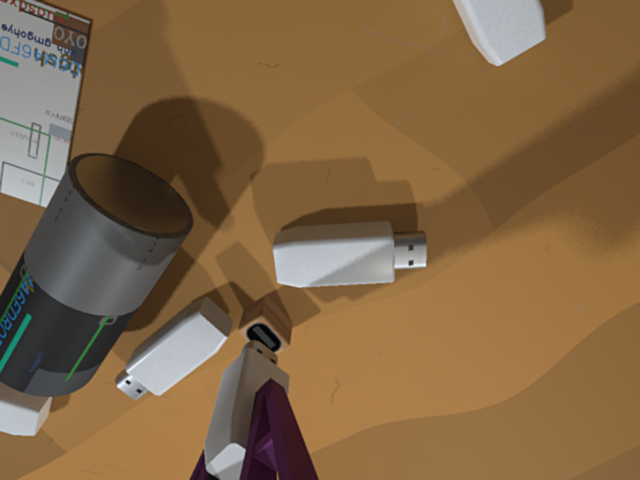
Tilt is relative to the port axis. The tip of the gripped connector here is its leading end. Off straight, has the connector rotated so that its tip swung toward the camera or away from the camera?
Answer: Away from the camera

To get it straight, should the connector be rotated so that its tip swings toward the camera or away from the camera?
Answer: Toward the camera

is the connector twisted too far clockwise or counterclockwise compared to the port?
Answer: counterclockwise

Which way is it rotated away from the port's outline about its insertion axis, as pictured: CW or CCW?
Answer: CCW

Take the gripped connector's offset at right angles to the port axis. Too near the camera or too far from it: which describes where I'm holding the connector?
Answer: Too near the camera.
